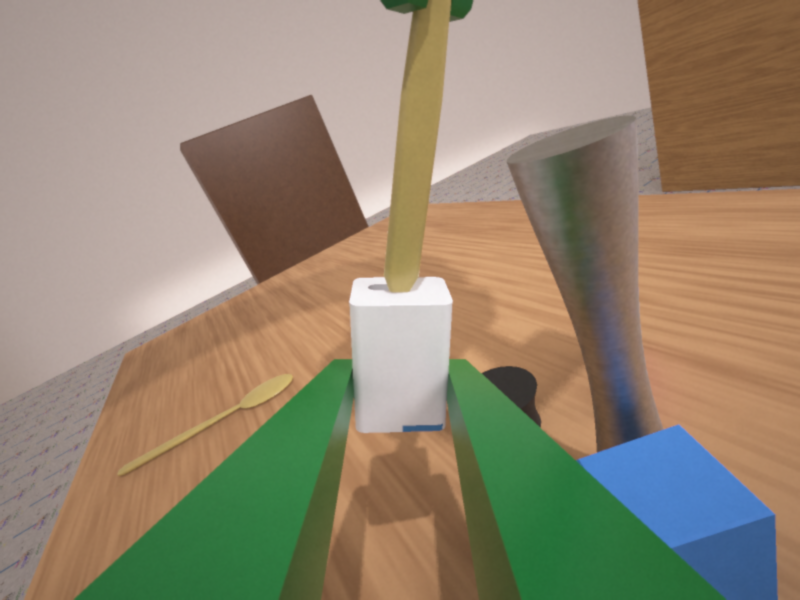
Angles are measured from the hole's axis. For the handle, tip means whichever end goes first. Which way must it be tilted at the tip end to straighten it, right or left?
right
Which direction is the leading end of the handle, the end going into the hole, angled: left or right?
left
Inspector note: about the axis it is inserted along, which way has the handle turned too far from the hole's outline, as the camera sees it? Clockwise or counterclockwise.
counterclockwise
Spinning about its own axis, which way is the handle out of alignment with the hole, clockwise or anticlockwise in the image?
It's out anticlockwise.
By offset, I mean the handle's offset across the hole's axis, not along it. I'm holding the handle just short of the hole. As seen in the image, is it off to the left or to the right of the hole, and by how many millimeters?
To the right, 3.0 mm
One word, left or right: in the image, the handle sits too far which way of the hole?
right
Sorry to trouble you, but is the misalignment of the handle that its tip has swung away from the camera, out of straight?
Yes
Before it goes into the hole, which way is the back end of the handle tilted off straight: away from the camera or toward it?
The back end is tilted 3° toward the camera.
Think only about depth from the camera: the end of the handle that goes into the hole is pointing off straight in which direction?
Away from the camera
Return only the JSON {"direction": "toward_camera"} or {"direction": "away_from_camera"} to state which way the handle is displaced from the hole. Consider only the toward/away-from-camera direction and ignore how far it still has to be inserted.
{"direction": "toward_camera"}
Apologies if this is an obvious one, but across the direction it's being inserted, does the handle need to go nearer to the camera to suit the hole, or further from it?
further
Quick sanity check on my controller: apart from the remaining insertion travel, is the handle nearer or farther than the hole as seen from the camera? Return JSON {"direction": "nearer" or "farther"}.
{"direction": "nearer"}
